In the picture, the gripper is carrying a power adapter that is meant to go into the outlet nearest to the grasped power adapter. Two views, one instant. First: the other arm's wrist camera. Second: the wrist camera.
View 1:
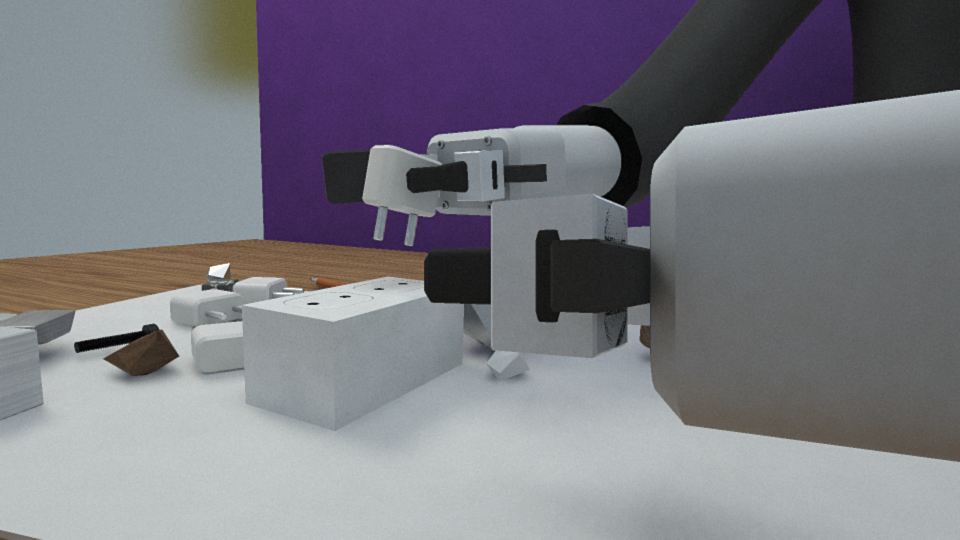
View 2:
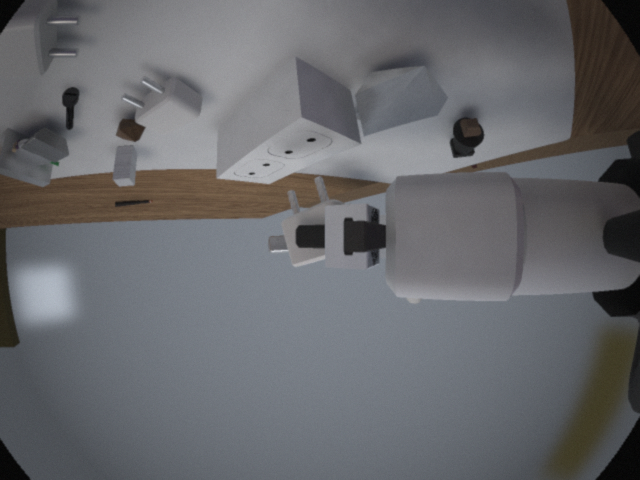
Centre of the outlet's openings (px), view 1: (391, 286)
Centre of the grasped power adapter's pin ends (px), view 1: (393, 242)
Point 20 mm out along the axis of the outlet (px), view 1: (391, 245)
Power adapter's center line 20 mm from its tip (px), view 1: (400, 201)
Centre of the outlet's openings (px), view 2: (299, 146)
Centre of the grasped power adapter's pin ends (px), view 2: (303, 184)
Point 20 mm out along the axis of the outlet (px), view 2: (302, 179)
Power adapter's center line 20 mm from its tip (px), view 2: (313, 218)
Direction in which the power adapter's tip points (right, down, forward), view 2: [-0.27, -0.96, 0.12]
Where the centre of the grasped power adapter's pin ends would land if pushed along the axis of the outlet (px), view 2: (300, 149)
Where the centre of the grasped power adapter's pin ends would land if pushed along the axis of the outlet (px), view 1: (393, 288)
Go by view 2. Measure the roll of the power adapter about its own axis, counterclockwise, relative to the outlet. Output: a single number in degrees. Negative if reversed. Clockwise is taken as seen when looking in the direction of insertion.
-14
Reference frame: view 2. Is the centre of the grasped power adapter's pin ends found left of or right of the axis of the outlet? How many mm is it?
0.5 mm right
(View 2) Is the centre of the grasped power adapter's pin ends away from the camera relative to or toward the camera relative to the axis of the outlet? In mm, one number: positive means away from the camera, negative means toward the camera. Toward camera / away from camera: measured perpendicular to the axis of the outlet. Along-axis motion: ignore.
4.6
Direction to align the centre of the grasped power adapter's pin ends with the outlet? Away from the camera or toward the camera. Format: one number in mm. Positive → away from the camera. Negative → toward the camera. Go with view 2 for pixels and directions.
-4.6
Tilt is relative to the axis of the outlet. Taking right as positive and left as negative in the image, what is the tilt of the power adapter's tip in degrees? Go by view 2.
-10°
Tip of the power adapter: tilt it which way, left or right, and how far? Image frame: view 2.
10° to the right
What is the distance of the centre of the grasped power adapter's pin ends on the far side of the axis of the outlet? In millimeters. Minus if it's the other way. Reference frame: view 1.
-4.5
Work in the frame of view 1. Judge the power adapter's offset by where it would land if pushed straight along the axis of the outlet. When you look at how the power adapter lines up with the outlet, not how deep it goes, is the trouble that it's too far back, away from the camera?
No
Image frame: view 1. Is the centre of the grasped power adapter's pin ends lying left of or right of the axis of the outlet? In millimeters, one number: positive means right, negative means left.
1.1
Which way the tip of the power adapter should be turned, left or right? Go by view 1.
It should be turned to the right.
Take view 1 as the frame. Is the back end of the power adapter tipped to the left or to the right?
right
